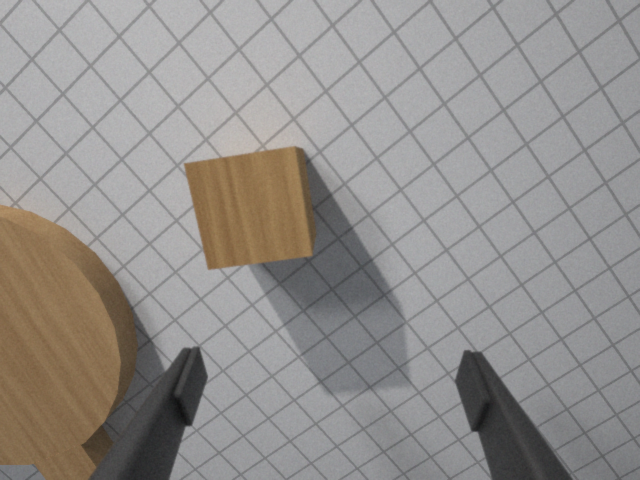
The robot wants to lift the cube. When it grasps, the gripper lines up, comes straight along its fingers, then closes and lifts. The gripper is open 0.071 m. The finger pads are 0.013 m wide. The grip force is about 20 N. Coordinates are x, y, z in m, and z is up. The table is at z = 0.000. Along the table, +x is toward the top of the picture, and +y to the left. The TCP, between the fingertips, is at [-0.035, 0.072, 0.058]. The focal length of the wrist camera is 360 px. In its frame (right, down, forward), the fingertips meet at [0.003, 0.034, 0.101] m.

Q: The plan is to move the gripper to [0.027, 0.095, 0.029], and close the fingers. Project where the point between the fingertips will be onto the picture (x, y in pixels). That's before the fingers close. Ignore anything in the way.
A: [261, 137]

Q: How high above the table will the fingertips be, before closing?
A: 0.029 m

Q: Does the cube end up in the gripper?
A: Yes
